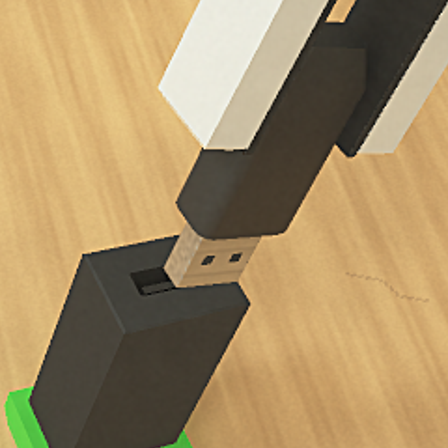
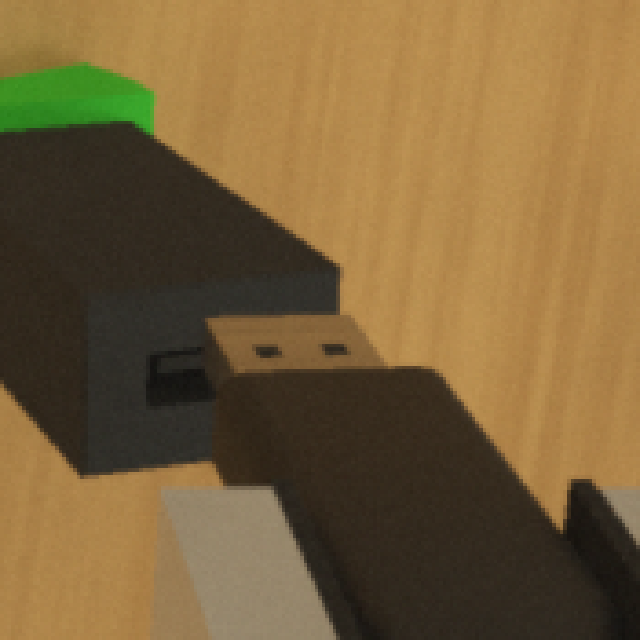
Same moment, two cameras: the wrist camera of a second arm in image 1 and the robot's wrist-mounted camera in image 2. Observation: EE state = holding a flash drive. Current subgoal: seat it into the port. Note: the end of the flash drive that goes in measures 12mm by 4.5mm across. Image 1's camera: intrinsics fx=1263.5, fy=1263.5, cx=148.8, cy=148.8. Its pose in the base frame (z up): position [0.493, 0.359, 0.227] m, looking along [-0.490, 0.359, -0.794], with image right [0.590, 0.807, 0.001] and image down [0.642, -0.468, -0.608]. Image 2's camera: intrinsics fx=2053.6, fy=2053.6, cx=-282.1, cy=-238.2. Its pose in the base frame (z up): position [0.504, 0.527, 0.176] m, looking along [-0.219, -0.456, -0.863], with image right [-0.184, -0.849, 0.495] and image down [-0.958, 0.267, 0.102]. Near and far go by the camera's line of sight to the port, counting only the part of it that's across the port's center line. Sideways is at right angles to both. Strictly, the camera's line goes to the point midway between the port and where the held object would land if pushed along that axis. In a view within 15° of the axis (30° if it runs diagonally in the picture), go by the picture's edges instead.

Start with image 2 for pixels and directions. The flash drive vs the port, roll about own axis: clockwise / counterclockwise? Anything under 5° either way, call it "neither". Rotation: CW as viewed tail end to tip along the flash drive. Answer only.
neither
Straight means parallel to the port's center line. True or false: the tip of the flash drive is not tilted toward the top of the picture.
False
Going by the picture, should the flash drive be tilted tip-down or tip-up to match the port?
tip-down
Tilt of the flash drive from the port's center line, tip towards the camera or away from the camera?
Away
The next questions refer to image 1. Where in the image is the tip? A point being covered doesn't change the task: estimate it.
(200, 275)
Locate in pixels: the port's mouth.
(167, 277)
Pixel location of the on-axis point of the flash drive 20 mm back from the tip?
(252, 177)
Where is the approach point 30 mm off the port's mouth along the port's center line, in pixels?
(224, 152)
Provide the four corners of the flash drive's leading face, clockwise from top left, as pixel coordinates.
(162, 268), (223, 262), (237, 282), (176, 289)
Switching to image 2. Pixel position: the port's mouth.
(214, 373)
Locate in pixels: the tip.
(275, 339)
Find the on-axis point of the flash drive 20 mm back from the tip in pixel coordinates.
(366, 482)
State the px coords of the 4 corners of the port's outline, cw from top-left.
(147, 354), (281, 339), (280, 392), (146, 408)
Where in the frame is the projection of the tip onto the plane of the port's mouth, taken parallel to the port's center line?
(222, 295)
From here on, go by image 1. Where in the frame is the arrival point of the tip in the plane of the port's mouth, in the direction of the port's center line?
(183, 311)
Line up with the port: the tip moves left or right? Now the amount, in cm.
0.5 cm left
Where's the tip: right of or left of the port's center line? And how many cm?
0.5 cm right
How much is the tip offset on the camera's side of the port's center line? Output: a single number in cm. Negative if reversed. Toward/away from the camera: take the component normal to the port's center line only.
+0.5
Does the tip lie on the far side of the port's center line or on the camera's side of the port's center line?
Camera's side
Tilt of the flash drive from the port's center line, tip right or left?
Left
